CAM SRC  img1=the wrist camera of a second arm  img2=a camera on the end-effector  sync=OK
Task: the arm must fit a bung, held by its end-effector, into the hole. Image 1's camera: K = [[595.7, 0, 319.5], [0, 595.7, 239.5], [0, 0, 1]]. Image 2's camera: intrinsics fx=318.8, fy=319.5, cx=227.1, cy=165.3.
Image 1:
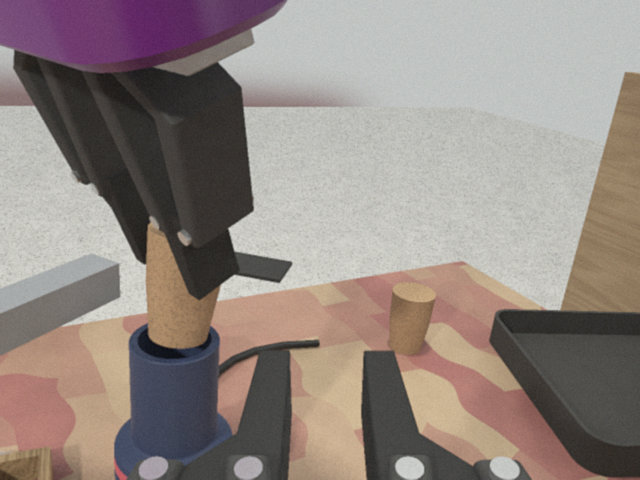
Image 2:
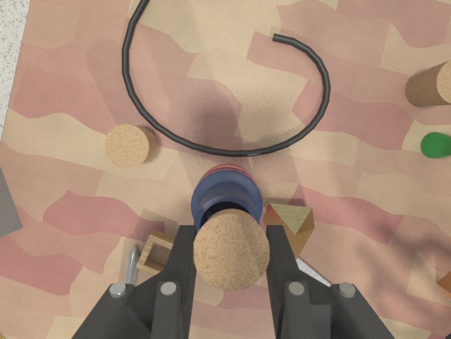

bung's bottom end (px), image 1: (178, 334)
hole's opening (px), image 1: (175, 338)
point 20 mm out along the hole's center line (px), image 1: (175, 291)
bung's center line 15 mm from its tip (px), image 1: (182, 298)
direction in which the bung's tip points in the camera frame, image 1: [-0.16, 0.95, 0.27]
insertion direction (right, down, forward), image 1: [-0.09, 0.93, 0.37]
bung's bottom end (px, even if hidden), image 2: (232, 230)
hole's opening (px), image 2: (226, 227)
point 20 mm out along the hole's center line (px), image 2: (226, 241)
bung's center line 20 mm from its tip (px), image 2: (231, 239)
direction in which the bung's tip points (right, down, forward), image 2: [0.02, 0.01, 1.00]
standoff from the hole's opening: 3.2 mm
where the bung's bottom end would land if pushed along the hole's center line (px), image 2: (231, 228)
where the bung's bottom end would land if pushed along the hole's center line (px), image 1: (178, 342)

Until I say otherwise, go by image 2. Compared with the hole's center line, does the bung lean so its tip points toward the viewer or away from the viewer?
away

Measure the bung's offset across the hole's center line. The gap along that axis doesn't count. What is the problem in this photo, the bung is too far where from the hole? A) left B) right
B

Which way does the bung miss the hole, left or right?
right

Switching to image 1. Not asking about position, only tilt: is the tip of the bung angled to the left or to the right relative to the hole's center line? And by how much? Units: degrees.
5 deg left

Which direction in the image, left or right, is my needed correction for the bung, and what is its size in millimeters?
Left, 1.1 mm

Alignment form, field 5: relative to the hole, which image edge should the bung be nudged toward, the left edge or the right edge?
Left edge
